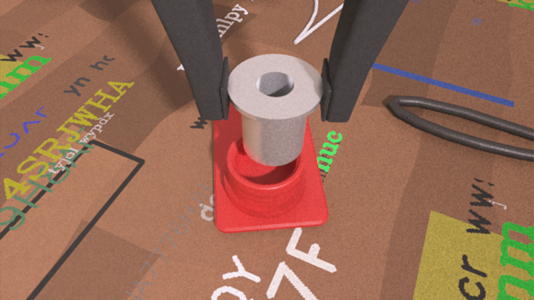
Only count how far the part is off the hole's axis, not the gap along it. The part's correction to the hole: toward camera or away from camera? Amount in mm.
Toward camera, 1.3 mm.
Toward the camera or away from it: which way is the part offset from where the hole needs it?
Away
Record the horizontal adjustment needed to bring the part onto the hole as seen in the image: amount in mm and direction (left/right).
2.7 mm left
